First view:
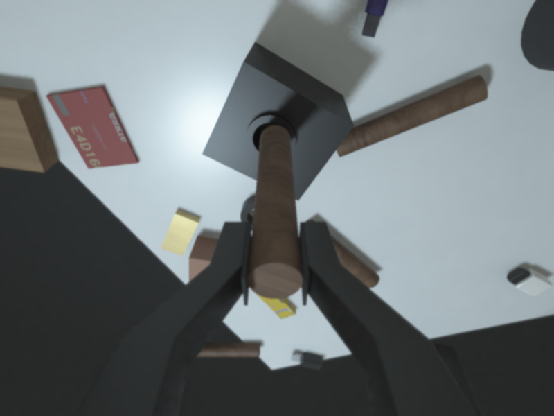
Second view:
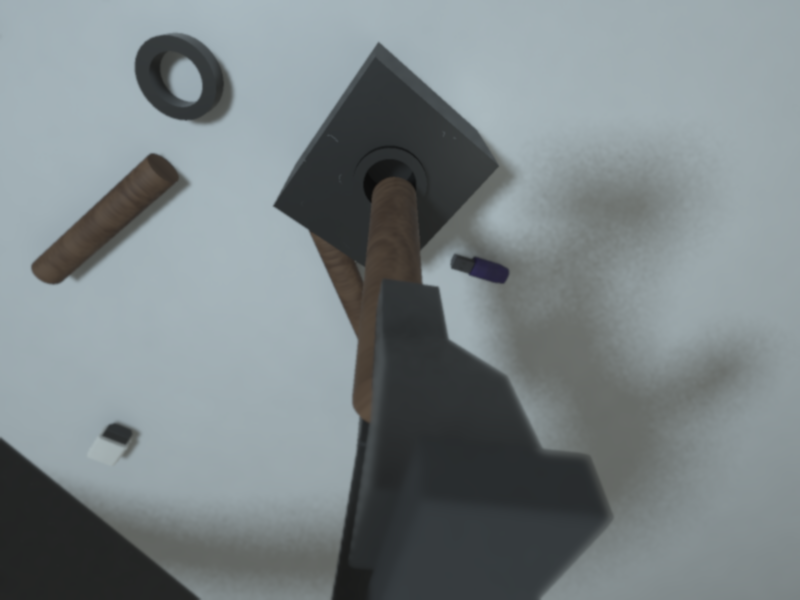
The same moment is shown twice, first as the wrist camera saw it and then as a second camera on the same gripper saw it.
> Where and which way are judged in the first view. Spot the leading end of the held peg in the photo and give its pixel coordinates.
(275, 139)
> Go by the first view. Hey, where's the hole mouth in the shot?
(270, 139)
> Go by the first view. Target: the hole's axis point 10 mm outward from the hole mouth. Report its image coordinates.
(269, 147)
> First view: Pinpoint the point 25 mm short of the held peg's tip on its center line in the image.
(275, 160)
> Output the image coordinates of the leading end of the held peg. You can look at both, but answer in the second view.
(394, 198)
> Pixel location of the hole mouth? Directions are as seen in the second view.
(389, 185)
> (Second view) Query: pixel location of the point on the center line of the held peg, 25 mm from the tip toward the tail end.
(393, 228)
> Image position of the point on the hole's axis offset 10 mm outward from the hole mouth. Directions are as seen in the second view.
(389, 194)
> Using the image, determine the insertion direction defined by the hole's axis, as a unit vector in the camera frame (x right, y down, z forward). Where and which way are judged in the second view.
[-0.01, -0.56, 0.83]
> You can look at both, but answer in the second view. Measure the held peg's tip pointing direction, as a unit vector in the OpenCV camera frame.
[0.00, -0.61, 0.80]
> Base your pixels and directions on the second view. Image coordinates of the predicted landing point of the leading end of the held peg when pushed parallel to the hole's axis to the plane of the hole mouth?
(394, 193)
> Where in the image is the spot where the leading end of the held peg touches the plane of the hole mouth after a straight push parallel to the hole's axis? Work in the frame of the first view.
(275, 136)
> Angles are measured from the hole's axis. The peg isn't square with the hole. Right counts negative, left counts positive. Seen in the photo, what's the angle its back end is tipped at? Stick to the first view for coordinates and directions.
-3°
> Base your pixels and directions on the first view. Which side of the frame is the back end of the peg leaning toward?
Right
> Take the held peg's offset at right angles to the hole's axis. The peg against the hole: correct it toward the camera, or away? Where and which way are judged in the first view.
away
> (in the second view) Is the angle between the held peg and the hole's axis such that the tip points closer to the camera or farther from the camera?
closer
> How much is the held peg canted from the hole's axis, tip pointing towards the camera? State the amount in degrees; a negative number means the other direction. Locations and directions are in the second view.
3
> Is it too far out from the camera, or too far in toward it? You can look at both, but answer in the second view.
Too far out from the camera, 3.4 mm.
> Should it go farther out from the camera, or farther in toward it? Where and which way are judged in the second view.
Farther in toward the camera, 3.4 mm.
